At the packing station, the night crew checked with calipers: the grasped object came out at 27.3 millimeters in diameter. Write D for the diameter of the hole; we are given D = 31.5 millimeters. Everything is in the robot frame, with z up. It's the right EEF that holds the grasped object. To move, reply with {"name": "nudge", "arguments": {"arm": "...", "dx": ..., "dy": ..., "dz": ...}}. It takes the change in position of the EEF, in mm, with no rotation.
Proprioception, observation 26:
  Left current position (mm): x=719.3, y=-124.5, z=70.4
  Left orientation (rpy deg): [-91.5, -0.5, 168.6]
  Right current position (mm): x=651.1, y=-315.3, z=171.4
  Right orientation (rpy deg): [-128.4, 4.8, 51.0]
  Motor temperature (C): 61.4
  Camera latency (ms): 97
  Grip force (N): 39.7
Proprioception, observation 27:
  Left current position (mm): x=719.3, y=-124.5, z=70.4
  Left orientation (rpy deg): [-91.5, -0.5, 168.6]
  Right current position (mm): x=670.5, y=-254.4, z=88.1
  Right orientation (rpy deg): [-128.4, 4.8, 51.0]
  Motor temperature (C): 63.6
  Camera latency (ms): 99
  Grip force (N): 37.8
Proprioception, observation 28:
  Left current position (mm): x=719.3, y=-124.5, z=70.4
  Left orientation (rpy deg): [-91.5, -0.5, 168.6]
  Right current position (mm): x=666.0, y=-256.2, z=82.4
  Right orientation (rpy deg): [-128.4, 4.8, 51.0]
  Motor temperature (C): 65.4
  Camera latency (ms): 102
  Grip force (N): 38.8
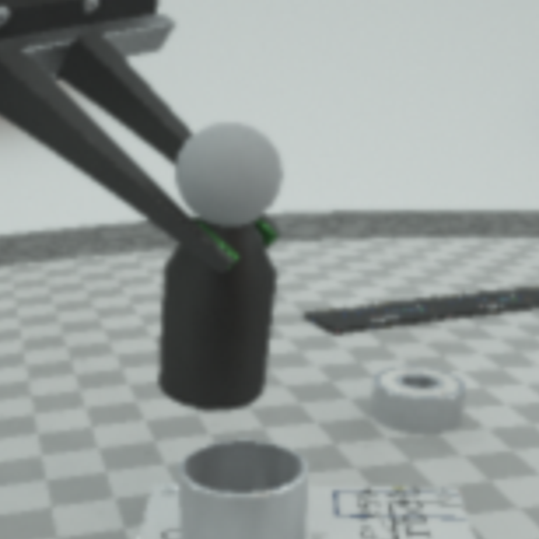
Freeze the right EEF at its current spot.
{"name": "nudge", "arguments": {"arm": "right", "dx": 0.0, "dy": 0.0, "dz": 0.0}}
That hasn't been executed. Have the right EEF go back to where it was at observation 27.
{"name": "nudge", "arguments": {"arm": "right", "dx": 4.5, "dy": 1.8, "dz": 5.7}}
